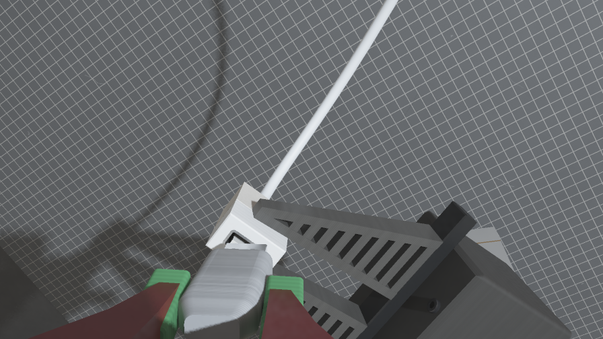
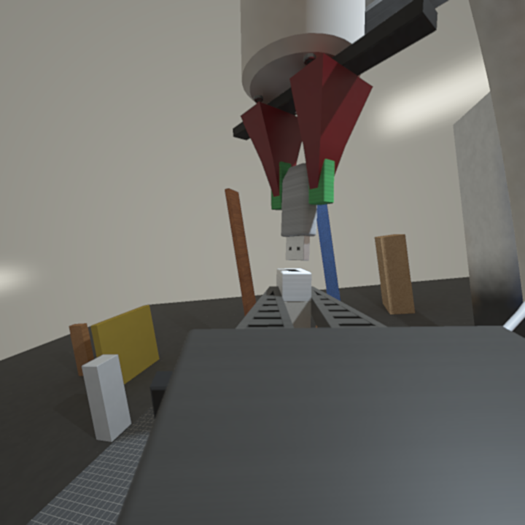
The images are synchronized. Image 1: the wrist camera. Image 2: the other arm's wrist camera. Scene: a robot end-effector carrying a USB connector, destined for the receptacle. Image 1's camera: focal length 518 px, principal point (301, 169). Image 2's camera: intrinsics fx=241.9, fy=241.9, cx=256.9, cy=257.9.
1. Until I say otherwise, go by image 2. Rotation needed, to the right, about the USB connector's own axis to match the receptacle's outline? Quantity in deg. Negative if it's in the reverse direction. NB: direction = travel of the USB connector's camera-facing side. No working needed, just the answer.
-36
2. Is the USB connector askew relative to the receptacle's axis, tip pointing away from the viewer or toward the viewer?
Toward
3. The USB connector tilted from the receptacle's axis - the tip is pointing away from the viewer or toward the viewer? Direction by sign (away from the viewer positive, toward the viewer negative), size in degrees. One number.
-4
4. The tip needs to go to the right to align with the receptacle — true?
No
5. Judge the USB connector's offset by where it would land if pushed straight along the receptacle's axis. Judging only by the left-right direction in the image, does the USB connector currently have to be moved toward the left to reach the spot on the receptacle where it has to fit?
Yes
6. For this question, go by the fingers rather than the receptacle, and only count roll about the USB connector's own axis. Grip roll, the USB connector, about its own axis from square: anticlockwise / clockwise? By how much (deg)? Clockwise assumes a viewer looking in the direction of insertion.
3 deg anticlockwise
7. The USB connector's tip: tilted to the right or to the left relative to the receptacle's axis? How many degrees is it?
1 deg left
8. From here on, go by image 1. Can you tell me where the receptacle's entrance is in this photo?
(245, 249)
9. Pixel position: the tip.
(247, 250)
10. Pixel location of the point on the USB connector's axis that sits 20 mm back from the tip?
(234, 278)
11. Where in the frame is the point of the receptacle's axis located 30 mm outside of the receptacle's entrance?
(230, 298)
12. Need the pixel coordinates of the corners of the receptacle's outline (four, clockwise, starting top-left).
(233, 231), (266, 254), (257, 266), (224, 243)
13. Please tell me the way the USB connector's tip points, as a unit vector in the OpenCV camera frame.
[0.05, -0.20, 0.98]
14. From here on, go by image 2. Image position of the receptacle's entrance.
(292, 270)
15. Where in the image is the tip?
(296, 260)
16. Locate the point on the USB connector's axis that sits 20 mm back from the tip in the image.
(298, 220)
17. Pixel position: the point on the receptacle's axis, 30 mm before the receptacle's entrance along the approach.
(293, 209)
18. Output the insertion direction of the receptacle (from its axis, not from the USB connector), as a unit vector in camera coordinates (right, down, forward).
[-0.01, 1.00, 0.05]
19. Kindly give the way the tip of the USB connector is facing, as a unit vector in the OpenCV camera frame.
[-0.04, 1.00, -0.01]
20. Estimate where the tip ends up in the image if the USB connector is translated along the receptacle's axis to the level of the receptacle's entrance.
(296, 270)
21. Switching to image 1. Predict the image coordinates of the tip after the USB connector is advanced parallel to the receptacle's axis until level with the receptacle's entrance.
(249, 243)
